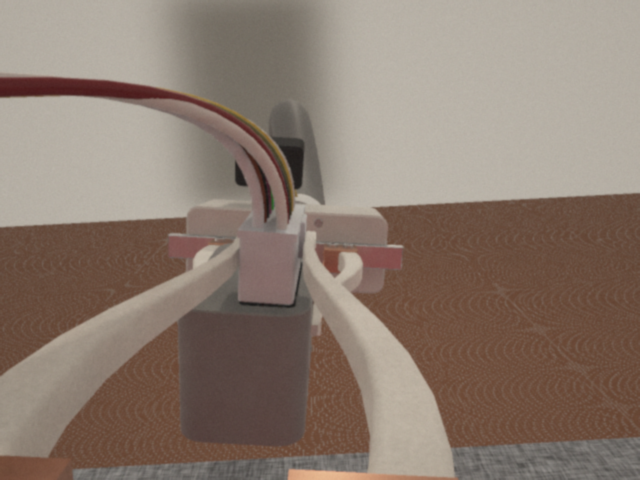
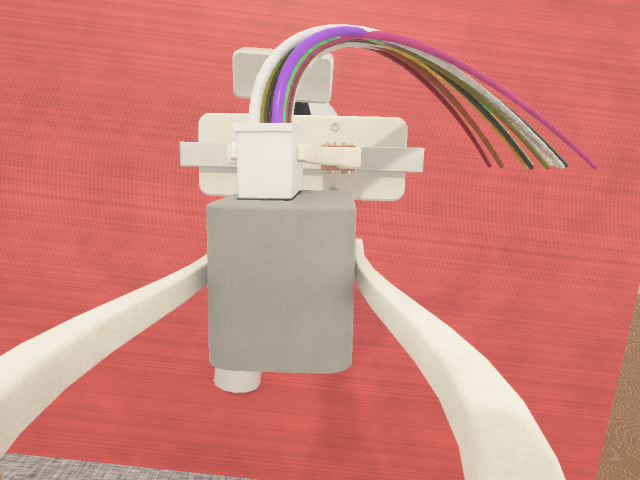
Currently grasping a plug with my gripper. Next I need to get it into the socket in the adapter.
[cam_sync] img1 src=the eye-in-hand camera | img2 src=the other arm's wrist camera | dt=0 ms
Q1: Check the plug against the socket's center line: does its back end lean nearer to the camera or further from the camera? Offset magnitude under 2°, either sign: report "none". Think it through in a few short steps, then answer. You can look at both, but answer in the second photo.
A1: If it were straight, the plug would be seen about 86° from end-on
It's seen about 85° from end-on
Its back end leans 86 - 85 = 1° nearer to the camera, so its leading end points further from the camera
=> none
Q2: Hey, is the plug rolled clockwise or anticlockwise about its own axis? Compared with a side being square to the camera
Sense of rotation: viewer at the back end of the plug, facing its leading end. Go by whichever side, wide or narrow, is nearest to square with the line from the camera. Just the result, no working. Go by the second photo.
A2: clockwise
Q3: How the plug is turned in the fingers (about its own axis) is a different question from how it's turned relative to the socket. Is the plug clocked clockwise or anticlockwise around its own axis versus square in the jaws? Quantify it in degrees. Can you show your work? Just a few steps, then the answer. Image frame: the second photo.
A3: Across its leading end, its midline runs from (249, 192) to (298, 192)
Square in the fingers, that would run from (249, 192) to (298, 192)
So it's rolled about 0°
=> 0°
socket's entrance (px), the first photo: (274, 280)
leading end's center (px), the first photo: (272, 279)
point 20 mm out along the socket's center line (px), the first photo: (276, 214)
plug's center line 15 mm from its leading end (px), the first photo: (275, 230)
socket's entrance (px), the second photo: (272, 194)
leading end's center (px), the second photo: (274, 192)
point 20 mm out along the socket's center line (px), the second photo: (272, 125)
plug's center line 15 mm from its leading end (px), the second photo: (273, 140)
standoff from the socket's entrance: 0.7 mm
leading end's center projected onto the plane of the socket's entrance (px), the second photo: (274, 194)
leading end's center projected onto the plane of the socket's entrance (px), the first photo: (272, 281)
